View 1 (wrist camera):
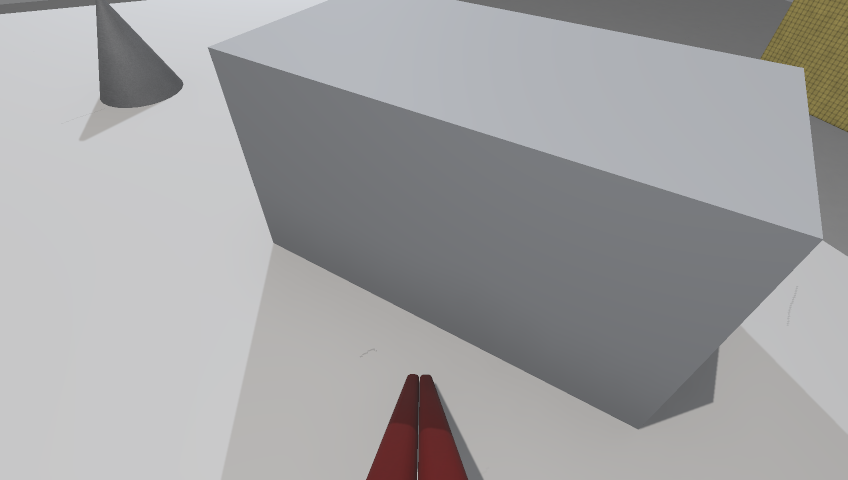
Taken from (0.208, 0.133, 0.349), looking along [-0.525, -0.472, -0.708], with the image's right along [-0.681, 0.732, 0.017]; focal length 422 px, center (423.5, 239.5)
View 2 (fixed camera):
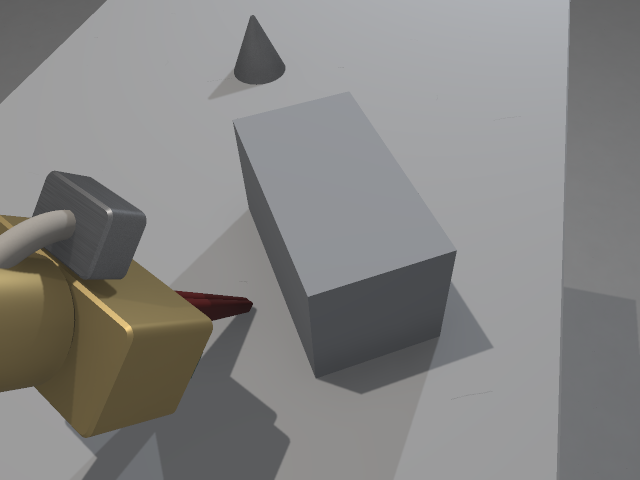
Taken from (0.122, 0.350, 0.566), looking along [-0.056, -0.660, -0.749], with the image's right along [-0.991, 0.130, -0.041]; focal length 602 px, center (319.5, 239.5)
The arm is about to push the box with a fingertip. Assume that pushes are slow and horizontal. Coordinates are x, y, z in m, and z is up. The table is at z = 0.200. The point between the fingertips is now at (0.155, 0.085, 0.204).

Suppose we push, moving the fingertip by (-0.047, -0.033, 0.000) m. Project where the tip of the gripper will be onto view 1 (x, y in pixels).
(437, 266)

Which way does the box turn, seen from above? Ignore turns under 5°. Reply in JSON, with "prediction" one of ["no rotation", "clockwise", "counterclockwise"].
{"prediction": "clockwise"}

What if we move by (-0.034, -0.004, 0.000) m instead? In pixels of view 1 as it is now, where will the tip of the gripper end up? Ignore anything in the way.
(470, 320)

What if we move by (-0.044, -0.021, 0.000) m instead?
(452, 283)
